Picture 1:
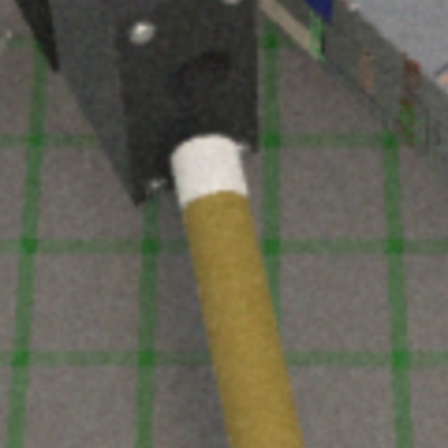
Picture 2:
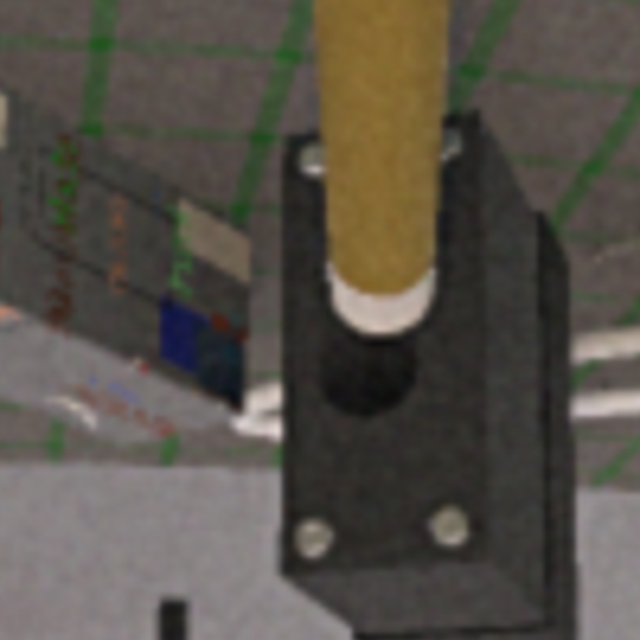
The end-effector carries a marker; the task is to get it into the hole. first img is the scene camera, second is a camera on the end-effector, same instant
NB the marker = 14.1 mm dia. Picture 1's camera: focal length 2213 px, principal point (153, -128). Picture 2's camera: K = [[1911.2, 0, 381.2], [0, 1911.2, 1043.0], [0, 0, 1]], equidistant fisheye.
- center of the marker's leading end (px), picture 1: (203, 151)
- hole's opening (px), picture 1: (200, 74)
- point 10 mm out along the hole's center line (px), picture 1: (221, 110)
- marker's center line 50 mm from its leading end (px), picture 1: (250, 367)
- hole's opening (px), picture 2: (367, 369)
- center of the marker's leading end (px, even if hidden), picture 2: (381, 290)
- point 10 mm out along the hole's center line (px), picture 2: (347, 346)
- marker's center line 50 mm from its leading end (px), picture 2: (381, 131)
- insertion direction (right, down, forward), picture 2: [0.28, 0.01, 0.96]
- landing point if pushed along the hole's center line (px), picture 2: (406, 323)
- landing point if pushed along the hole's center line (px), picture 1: (175, 103)
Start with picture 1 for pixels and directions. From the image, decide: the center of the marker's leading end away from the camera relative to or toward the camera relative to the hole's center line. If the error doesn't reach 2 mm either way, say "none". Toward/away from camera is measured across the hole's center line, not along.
away
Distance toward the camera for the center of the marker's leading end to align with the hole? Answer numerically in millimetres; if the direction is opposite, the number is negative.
5
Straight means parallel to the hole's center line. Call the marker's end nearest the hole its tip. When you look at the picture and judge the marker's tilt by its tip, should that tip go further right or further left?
The tip should go further left.
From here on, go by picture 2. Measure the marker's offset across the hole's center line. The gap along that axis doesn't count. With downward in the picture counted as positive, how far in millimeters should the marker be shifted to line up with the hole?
+7 mm
